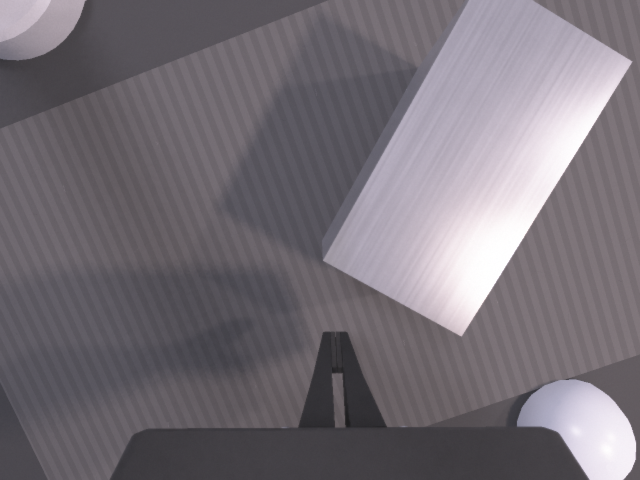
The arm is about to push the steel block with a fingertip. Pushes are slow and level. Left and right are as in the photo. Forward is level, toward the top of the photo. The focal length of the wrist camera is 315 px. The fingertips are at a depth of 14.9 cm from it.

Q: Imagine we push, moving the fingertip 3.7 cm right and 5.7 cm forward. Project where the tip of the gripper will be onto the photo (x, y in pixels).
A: (416, 213)

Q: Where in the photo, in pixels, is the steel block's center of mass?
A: (435, 175)

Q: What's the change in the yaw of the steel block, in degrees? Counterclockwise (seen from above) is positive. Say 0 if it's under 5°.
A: 0

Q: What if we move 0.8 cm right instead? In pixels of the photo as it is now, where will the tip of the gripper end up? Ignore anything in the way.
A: (351, 334)
